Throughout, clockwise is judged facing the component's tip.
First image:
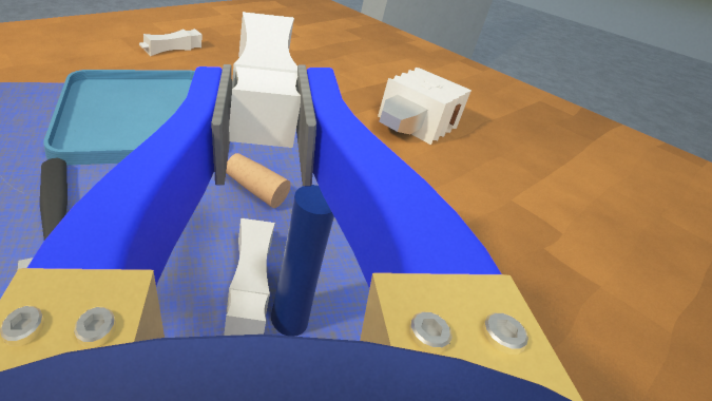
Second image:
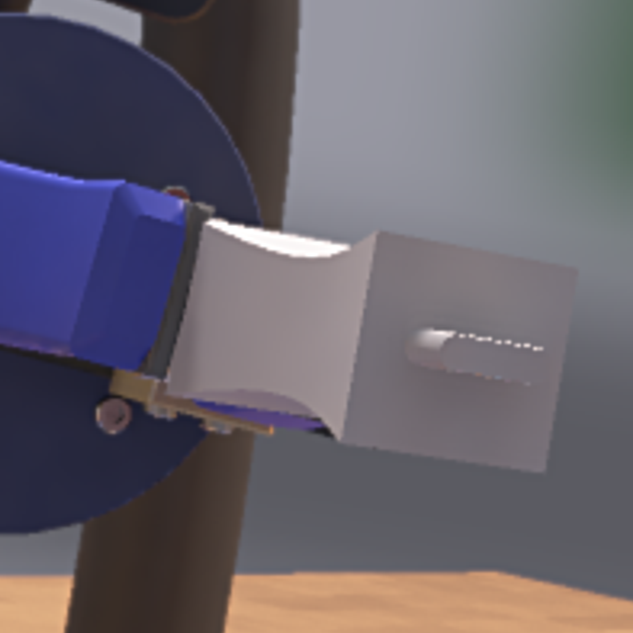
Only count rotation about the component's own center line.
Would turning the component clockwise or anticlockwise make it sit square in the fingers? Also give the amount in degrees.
6 degrees clockwise
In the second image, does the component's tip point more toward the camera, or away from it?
toward
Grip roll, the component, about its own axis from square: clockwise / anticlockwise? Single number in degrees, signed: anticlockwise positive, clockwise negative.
6
